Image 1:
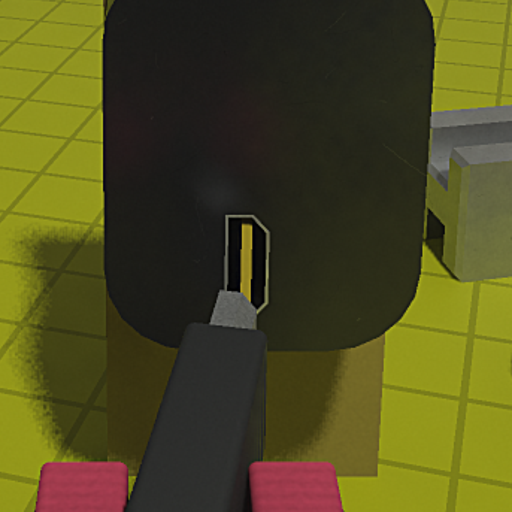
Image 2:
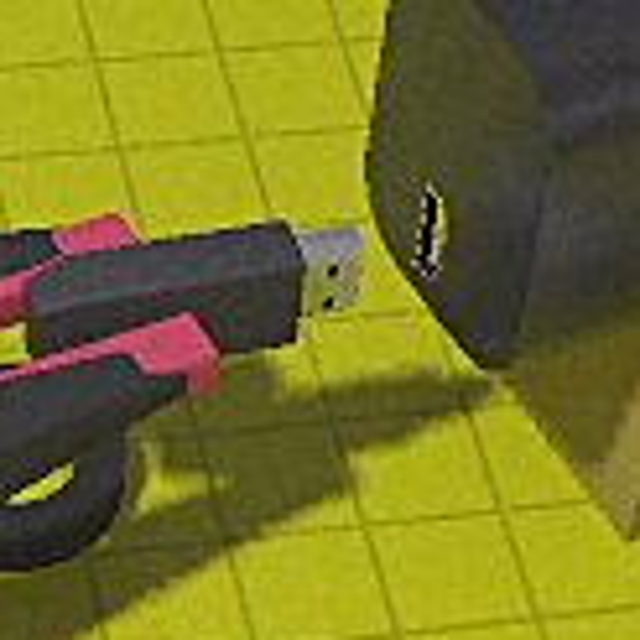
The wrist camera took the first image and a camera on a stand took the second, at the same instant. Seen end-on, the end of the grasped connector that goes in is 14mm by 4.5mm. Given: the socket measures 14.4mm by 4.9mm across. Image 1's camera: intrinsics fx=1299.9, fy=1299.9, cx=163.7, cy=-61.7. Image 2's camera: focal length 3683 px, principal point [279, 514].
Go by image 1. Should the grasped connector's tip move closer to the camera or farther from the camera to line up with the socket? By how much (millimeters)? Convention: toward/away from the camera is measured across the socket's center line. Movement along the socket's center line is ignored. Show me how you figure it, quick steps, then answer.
Image 1: leading end at [237, 341], socket at [246, 267]
Image 2: leading end at [354, 271], socket at [431, 236]
Let g be the gap along the axis, d the offset away from image 1's camera, and s the offset to the right in image 1
s ≈ -2.1 mm
In image 1 it looks 8.5 mm out along the axis: 0.5 g + 0.87 d + 0.01 s = 8.5
In image 2 it looks 11.5 mm out along the axis: 0.9 g + 0.3 d - 0.31 s = 11.5
Solving: g = 10.9 mm, d = 3.5 mm
=> 3.5 mm closer
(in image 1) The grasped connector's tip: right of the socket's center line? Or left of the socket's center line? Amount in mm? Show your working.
Leading end at [237, 341], socket at [246, 267]
Gap along the axis ≈ 10.7 mm
Pushed straight in, it lands at [233, 294]
Its miss has a component of 16.2 px left
Scale that way ≈ 7.72 px/mm
Offset = 16.2 / 7.72 = 2.1 mm
=> 2.1 mm left
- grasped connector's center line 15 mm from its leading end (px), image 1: [217, 418]
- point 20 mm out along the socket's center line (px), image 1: [257, 357]
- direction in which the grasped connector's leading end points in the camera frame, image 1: [0.20, -0.28, 0.94]
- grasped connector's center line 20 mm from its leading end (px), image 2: [215, 294]
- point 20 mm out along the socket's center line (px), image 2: [304, 278]
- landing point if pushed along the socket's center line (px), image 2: [422, 249]
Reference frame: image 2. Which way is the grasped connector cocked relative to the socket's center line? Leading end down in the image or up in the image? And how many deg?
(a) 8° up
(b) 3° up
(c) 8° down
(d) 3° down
c
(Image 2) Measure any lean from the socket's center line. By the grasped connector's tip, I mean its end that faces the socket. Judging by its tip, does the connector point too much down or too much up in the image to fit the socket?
down
